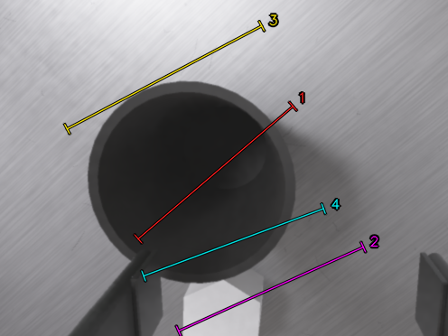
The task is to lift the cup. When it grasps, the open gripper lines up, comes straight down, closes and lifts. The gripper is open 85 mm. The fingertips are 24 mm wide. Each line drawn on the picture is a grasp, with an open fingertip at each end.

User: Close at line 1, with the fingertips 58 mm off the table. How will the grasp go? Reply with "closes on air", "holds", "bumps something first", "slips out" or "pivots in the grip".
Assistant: holds
